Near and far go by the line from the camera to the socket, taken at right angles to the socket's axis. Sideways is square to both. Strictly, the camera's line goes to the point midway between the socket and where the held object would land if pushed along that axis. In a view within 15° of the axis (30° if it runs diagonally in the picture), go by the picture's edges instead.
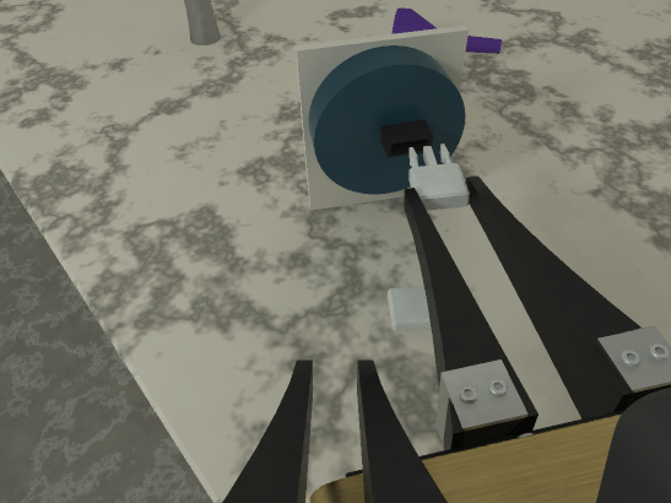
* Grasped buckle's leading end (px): (426, 150)
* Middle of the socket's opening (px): (410, 146)
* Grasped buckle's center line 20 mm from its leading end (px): (435, 176)
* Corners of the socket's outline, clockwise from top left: (391, 144), (430, 138), (428, 149), (390, 155)
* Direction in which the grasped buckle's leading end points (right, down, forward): [-0.05, -0.67, 0.74]
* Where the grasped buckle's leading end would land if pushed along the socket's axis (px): (418, 133)
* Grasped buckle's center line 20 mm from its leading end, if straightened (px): (440, 177)

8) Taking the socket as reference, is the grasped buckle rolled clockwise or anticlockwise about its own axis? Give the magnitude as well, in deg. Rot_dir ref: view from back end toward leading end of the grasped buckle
Anticlockwise, 2.7°

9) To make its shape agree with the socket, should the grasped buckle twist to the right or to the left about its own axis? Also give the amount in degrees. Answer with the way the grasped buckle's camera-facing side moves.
Right, 2.7°

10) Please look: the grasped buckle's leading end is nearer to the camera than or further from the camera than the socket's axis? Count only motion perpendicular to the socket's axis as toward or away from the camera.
Nearer

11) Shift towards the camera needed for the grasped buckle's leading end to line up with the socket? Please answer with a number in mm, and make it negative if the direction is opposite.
-5

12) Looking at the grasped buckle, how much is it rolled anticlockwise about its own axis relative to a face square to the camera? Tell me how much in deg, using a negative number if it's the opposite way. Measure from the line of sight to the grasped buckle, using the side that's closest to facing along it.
-15.9

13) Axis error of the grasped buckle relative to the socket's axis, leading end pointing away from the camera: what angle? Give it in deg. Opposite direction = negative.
5.7

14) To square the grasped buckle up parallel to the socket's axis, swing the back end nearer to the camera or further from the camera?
Further

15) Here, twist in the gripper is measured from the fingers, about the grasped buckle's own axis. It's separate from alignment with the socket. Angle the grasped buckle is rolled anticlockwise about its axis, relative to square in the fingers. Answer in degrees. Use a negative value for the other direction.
-0.1
